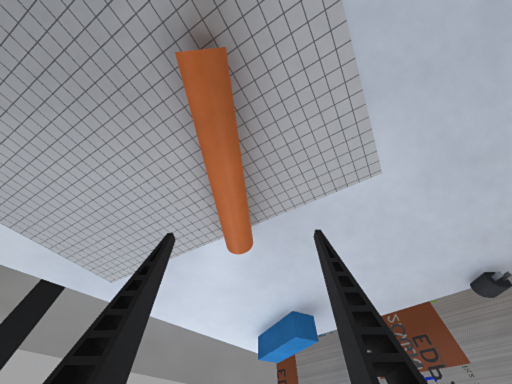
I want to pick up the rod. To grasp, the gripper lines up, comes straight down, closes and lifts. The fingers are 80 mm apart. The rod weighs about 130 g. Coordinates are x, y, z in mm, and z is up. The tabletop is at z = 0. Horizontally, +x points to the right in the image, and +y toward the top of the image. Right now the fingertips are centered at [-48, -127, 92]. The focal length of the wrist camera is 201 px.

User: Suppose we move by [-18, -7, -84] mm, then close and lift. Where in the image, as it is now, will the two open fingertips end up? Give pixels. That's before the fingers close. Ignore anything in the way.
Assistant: [186, 171] and [272, 169]

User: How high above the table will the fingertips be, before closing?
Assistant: 8 mm

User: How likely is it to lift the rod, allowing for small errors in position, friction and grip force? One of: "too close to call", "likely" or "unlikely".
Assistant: likely
